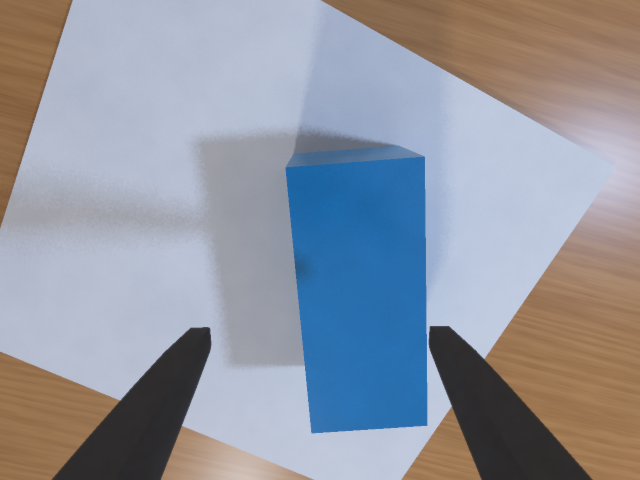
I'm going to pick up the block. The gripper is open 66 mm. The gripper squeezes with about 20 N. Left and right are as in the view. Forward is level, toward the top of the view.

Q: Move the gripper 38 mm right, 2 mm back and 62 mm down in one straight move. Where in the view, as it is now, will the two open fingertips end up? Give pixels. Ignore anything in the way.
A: (330, 272) and (480, 271)

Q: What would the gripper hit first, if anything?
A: The block
